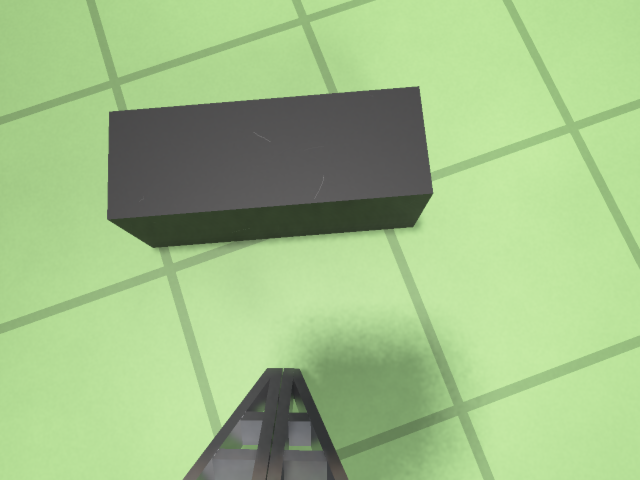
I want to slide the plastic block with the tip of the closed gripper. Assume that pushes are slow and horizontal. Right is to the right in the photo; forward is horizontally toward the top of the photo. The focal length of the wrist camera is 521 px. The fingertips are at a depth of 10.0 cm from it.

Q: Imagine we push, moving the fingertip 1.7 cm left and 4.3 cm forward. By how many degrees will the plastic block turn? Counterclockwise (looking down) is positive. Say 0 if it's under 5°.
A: -29
